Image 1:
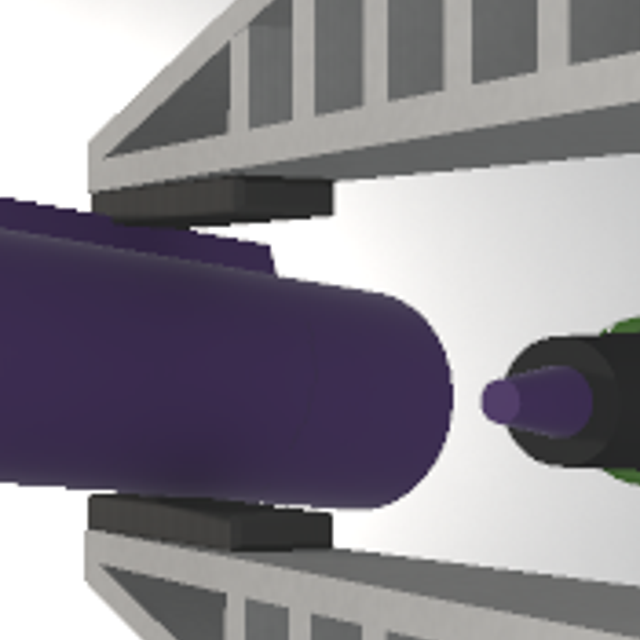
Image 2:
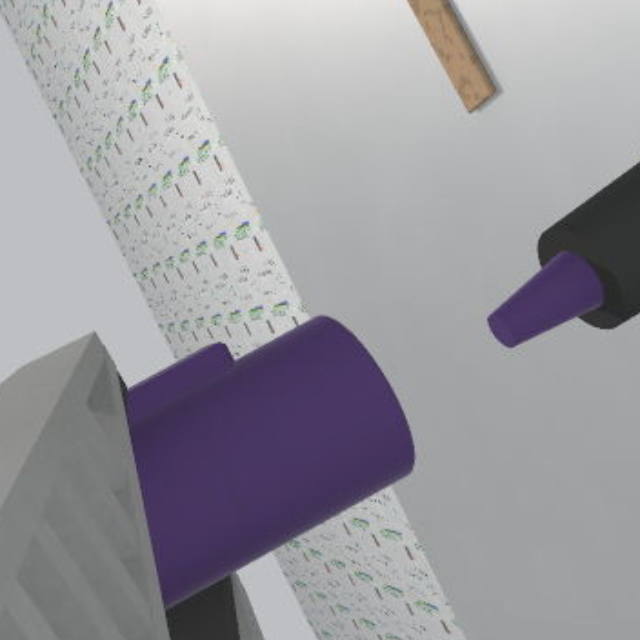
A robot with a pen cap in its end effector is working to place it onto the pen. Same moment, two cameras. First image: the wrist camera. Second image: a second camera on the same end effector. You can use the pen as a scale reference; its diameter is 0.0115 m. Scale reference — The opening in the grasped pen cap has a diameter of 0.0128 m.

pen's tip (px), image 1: [500, 401]
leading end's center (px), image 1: [361, 400]
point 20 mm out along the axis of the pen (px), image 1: [342, 401]
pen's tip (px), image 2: [501, 331]
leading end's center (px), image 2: [363, 394]
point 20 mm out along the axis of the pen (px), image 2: [310, 457]
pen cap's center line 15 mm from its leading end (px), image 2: [217, 474]
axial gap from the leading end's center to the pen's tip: 0.0121 m
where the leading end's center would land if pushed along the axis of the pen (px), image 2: [474, 321]
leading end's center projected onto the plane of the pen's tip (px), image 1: [454, 400]
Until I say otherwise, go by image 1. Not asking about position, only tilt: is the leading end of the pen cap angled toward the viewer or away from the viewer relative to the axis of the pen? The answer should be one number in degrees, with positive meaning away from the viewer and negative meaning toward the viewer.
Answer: -2
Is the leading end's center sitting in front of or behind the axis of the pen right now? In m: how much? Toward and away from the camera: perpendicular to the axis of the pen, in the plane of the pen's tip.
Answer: 0.0040 m behind
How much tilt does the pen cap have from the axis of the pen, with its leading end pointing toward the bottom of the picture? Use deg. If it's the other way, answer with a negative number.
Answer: +4
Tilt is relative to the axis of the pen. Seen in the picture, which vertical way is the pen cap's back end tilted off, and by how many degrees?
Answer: Up, 4°
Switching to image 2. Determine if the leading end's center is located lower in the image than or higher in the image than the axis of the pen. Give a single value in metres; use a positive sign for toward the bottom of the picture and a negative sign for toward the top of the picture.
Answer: -0.0021
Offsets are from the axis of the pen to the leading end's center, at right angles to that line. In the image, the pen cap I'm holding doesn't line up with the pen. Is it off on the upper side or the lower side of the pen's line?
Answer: upper
